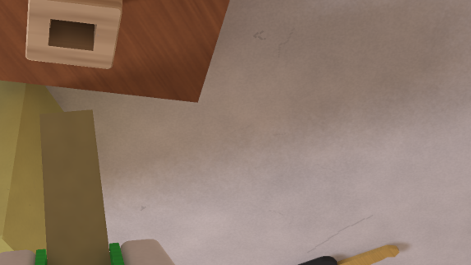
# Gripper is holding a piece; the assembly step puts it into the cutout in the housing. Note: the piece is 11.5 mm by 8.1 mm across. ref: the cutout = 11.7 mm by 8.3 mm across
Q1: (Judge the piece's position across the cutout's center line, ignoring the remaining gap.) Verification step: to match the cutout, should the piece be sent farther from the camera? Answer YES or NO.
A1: YES
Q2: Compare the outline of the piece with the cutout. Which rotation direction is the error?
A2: Counterclockwise
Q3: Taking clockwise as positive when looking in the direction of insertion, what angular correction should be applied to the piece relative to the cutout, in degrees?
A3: 8°
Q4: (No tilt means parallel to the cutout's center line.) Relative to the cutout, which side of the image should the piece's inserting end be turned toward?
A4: Right
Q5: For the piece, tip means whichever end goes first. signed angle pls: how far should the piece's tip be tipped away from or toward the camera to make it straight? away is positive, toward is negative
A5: +2°
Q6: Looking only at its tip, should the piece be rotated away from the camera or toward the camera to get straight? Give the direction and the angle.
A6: Away from the camera, 2°
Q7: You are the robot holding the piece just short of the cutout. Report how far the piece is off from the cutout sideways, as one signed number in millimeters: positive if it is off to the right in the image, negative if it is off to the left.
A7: +0.7 mm
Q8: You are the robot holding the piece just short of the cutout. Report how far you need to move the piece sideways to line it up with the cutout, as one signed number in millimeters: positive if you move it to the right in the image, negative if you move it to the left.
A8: -0.7 mm
